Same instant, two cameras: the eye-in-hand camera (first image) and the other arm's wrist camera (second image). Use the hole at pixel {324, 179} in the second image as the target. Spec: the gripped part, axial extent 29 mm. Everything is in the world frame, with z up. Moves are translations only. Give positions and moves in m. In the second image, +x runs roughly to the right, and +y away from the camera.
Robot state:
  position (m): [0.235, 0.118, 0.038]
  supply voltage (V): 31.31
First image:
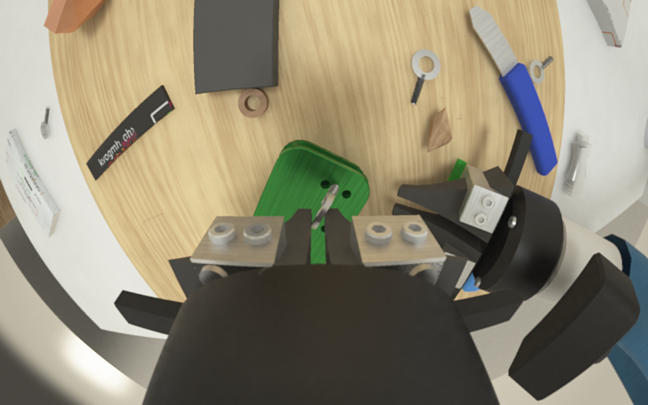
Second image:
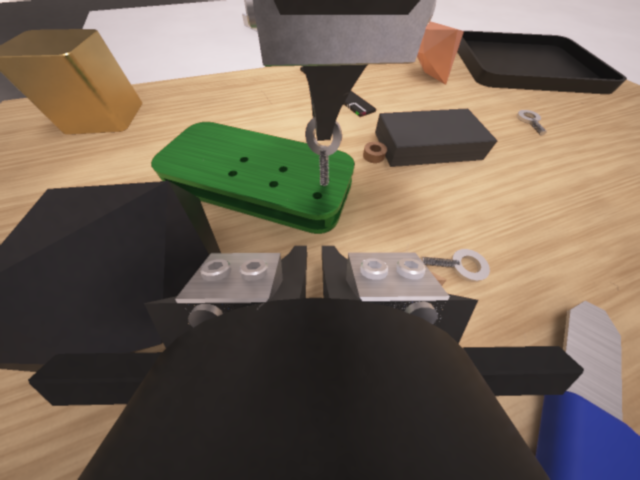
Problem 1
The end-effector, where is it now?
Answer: [0.235, 0.118, 0.038]
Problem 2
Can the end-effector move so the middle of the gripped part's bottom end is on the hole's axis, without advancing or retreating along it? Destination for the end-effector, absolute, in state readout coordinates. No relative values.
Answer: [0.235, 0.122, 0.038]
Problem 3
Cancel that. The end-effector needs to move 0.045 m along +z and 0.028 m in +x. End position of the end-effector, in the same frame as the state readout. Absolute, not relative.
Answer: [0.263, 0.118, 0.083]
